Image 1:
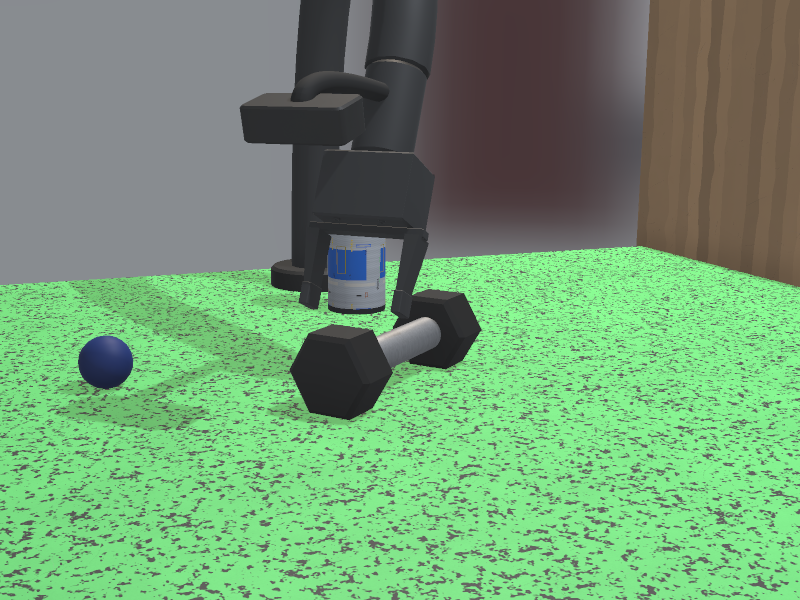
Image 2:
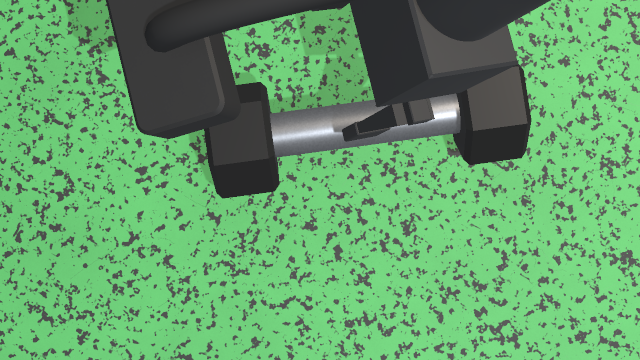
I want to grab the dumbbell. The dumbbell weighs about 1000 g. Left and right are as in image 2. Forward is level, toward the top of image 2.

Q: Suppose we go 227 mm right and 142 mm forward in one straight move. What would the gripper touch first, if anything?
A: The dumbbell
